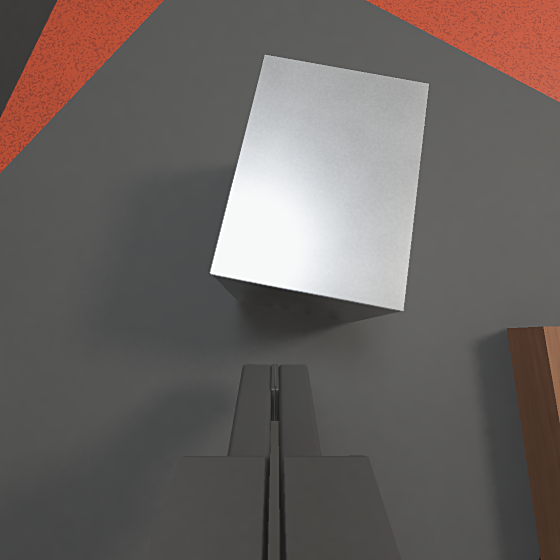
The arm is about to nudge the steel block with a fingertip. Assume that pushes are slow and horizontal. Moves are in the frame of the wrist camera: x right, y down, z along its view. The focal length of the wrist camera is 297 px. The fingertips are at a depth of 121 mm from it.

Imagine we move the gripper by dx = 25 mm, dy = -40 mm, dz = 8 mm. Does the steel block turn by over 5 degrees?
Yes

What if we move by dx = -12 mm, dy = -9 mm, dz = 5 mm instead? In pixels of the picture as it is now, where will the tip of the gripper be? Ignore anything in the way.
[246, 353]

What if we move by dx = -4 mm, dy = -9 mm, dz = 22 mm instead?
[267, 345]
